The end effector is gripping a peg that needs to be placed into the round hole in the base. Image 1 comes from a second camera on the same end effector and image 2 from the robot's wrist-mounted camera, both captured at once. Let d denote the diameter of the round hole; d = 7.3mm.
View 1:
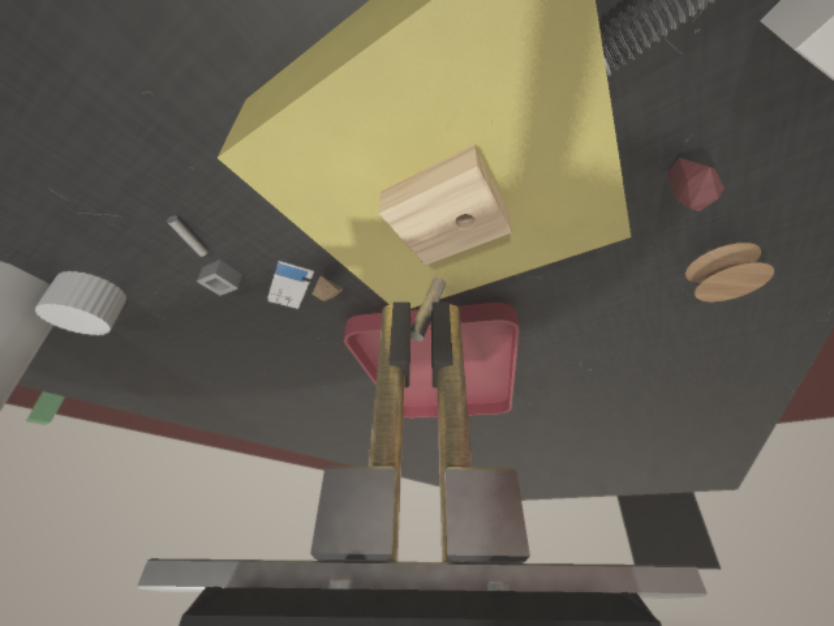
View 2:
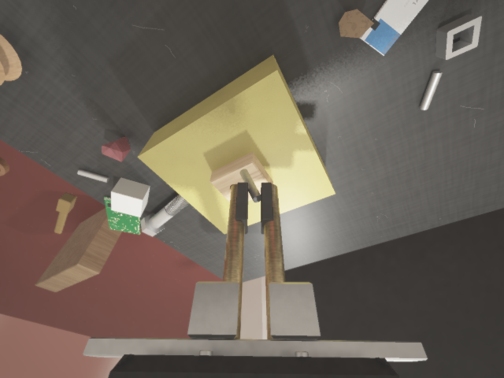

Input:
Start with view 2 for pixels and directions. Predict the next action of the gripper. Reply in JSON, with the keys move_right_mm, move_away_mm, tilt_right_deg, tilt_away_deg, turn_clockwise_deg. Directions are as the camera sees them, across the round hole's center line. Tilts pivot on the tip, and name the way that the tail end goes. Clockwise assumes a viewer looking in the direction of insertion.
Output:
{"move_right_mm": -6.4, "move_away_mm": 25.5, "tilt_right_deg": -20, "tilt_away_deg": 2, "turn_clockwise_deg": 0}

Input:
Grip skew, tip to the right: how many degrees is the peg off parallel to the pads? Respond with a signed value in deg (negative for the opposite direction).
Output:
-20
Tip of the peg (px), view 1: (439, 282)
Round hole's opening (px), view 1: (465, 222)
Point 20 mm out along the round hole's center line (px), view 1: (468, 261)
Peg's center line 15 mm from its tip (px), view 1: (427, 309)
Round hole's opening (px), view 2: (234, 187)
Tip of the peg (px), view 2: (243, 172)
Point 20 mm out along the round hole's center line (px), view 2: (232, 205)
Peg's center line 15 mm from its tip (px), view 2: (250, 185)
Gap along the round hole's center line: 10.3 mm
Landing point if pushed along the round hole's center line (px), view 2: (244, 163)
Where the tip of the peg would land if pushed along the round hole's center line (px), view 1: (438, 263)

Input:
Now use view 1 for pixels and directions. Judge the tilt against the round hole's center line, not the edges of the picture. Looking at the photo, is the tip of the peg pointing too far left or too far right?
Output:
It's pointing too far right.

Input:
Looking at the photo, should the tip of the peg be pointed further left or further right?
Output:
It should be pointed further left.
